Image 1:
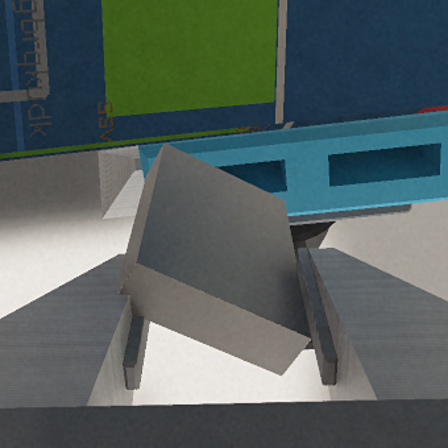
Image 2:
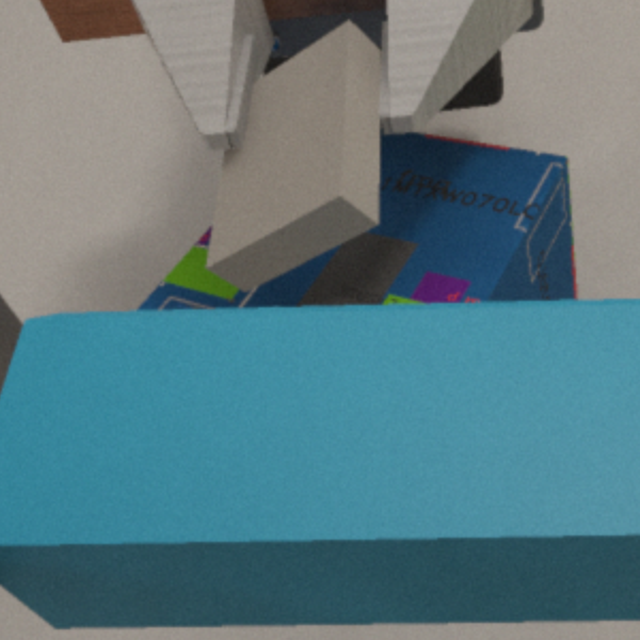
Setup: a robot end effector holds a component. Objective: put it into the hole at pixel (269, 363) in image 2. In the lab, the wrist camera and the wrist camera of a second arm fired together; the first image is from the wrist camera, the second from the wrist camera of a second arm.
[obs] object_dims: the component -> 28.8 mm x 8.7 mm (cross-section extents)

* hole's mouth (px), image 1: [231, 181]
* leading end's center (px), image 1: [216, 187]
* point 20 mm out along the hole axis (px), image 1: [233, 220]
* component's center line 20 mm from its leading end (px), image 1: [214, 242]
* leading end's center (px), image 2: [289, 247]
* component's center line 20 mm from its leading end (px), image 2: [298, 154]
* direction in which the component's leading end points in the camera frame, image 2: [0.02, 0.80, -0.60]
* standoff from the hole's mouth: 29.9 mm
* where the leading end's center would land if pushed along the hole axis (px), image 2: [269, 419]
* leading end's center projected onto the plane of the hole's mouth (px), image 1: [215, 133]
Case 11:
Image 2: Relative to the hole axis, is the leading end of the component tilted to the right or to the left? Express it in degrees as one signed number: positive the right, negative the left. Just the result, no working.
1
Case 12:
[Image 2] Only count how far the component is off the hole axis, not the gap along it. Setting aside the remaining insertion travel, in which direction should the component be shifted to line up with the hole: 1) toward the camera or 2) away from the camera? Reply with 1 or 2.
1
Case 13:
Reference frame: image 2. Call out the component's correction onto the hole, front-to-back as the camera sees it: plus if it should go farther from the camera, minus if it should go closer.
-14.7 mm
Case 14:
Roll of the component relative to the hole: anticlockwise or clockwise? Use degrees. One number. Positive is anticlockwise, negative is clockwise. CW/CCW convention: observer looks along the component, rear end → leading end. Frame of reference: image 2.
-35
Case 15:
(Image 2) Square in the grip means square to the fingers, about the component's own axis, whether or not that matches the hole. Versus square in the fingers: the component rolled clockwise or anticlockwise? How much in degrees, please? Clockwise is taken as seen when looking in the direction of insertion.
30° clockwise
